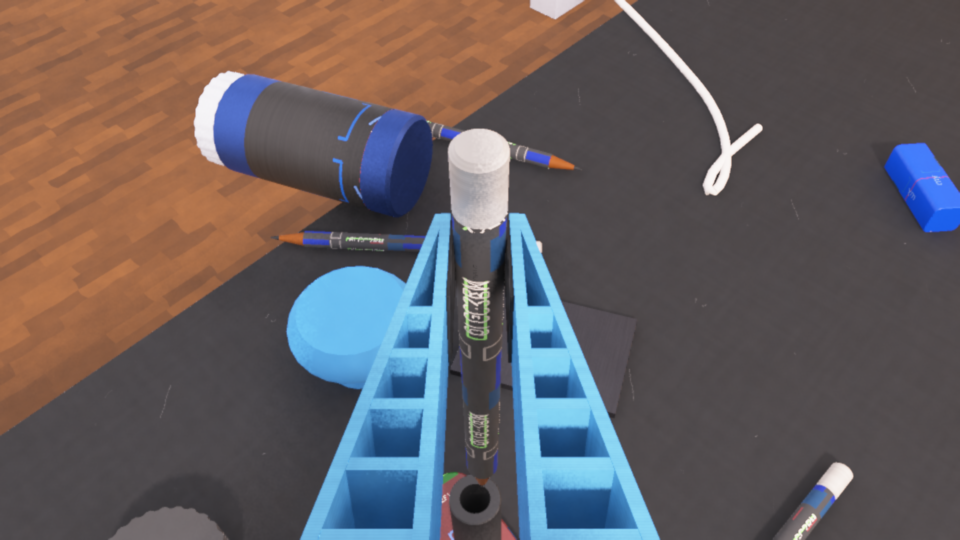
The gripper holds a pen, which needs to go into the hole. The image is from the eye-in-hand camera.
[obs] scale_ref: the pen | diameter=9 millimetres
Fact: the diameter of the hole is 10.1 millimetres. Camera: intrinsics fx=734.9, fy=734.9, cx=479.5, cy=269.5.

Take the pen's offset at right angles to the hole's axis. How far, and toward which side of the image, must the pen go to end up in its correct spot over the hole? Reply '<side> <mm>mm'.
left 3mm
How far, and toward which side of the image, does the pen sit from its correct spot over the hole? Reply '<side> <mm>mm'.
right 3mm
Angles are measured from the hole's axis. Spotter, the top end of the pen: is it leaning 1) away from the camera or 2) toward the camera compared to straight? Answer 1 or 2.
2
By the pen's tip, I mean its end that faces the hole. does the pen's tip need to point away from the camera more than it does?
no
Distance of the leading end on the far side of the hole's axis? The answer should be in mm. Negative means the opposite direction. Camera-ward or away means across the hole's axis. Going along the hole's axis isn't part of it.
-2
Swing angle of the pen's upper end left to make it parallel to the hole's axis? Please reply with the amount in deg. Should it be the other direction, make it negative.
1
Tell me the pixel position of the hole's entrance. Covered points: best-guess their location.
[475, 498]
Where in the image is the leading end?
[482, 486]
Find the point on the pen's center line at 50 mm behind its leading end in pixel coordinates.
[481, 420]
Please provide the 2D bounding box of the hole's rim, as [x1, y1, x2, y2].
[459, 483, 490, 513]
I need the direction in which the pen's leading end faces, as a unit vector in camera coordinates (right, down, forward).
[0.01, 0.57, 0.82]
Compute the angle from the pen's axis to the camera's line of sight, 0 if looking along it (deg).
19 degrees
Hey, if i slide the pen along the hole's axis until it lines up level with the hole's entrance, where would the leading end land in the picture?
[483, 504]
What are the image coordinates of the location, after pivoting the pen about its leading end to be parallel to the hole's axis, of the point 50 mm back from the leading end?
[478, 406]
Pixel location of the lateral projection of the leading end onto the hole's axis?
[473, 479]
